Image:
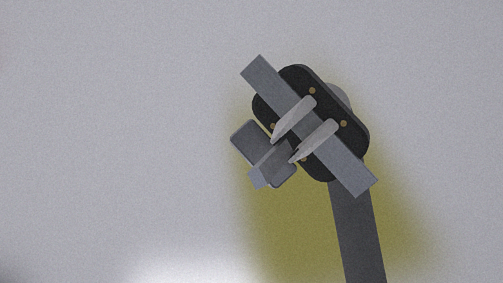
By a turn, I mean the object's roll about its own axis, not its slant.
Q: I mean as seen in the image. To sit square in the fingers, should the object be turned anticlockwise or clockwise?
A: Anticlockwise
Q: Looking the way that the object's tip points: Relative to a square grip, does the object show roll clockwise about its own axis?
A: No
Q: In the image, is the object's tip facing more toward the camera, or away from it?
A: Toward
